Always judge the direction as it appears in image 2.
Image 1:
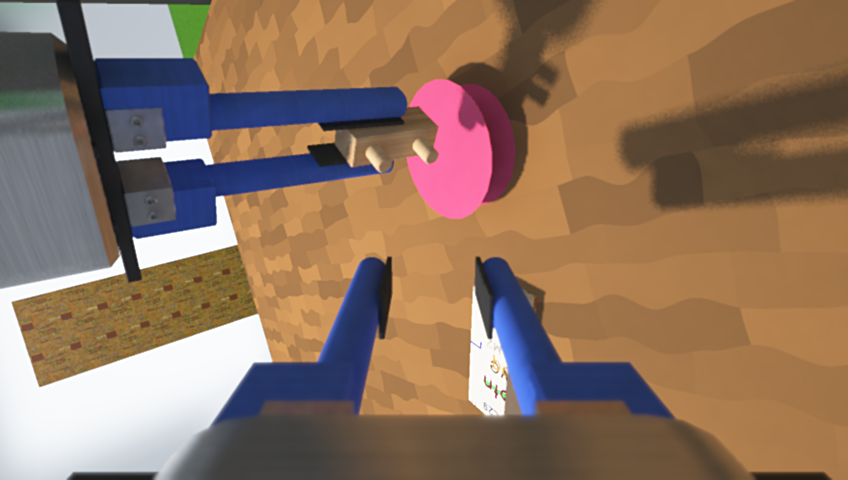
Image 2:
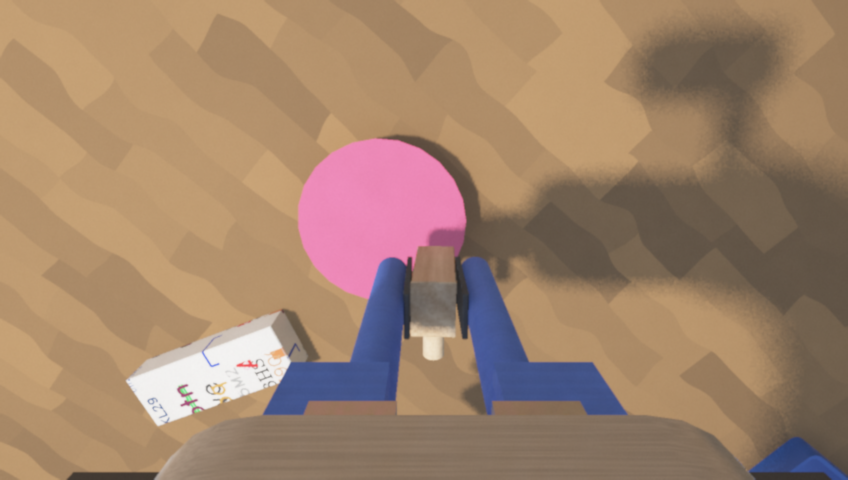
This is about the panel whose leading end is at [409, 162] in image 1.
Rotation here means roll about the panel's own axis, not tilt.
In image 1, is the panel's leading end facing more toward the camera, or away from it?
toward
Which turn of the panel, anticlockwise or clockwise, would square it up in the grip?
anticlockwise
